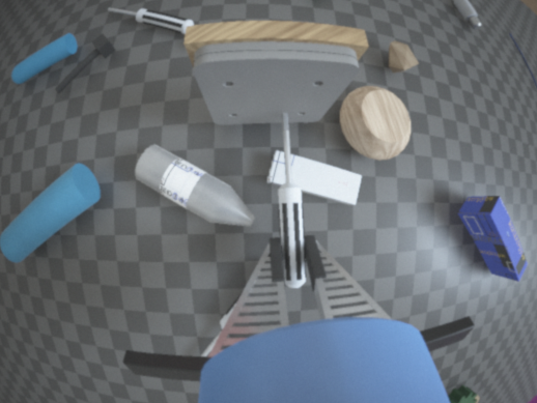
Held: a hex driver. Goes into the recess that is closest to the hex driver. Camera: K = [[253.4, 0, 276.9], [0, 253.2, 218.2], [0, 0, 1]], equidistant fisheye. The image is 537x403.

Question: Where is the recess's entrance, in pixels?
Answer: (301, 113)
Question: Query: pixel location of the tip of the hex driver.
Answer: (284, 113)
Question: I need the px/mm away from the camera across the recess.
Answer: 0.6
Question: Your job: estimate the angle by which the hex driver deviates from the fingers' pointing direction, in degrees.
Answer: 60°
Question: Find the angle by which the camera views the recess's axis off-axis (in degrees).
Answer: 69°
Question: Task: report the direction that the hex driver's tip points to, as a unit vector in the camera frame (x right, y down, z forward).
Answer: [-0.06, -1.00, -0.05]
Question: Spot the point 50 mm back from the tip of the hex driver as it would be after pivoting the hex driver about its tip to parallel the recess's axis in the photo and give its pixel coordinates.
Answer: (290, 208)
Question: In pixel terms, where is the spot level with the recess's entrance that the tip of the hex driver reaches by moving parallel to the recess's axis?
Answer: (284, 113)
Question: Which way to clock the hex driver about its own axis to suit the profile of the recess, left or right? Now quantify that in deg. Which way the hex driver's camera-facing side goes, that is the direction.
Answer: Hard to tell from this view: probably between 45° left and 31° right. I'd look again from closer, or from another side.
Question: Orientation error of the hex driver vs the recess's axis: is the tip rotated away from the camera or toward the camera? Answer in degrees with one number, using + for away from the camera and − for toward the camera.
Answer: 0
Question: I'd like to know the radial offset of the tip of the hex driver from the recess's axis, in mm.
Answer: 9.2 mm
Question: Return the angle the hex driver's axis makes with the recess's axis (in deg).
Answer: 0°
